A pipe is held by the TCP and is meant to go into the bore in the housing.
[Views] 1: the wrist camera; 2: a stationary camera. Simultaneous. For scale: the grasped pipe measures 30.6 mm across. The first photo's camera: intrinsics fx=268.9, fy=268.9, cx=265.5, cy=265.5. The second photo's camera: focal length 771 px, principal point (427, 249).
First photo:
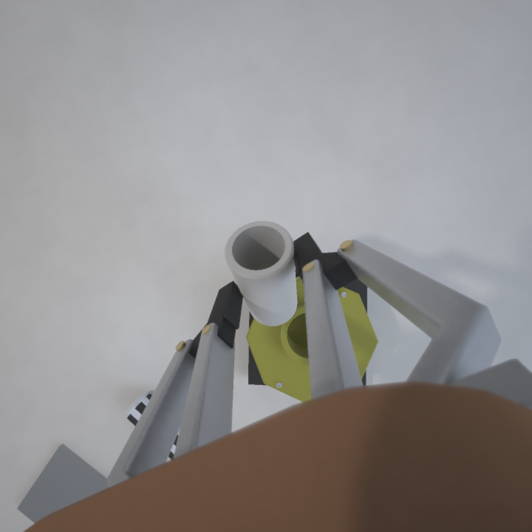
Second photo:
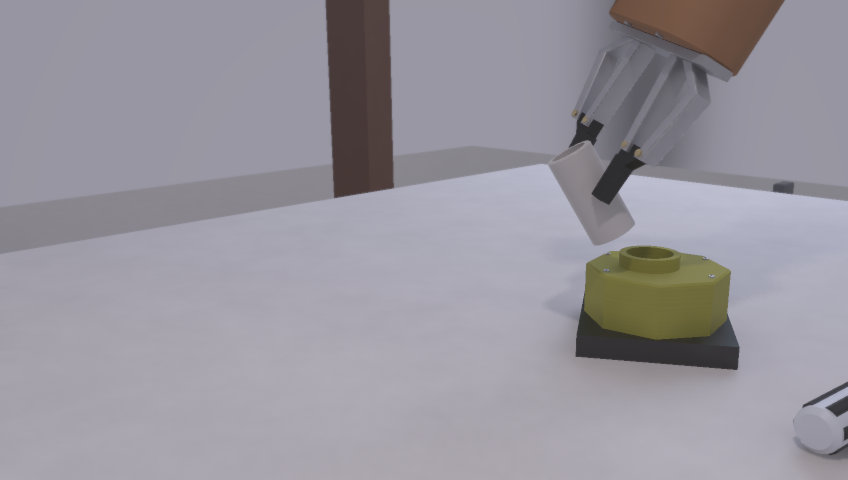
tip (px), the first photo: (272, 302)
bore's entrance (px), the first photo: (310, 335)
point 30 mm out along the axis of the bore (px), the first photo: (314, 348)
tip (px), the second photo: (613, 233)
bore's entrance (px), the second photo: (649, 252)
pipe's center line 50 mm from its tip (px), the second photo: (577, 167)
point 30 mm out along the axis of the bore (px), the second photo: (652, 209)
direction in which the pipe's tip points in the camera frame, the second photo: [0.51, 0.84, 0.16]
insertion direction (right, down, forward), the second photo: [0.01, 0.97, 0.25]
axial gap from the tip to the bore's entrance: 18.6 mm
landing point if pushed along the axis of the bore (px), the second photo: (612, 260)
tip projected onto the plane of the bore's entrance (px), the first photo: (274, 299)
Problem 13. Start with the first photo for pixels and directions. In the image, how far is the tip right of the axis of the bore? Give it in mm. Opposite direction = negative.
-24.8
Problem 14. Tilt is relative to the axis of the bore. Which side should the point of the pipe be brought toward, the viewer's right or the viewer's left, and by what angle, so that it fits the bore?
The viewer's left, 4°
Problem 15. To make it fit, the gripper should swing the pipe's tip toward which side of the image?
Left
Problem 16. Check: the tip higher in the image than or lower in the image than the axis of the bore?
higher
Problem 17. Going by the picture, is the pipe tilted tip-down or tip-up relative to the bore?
tip-down
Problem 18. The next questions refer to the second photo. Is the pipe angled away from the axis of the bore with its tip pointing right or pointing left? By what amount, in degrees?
right, 30°
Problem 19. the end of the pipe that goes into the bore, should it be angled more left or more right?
left
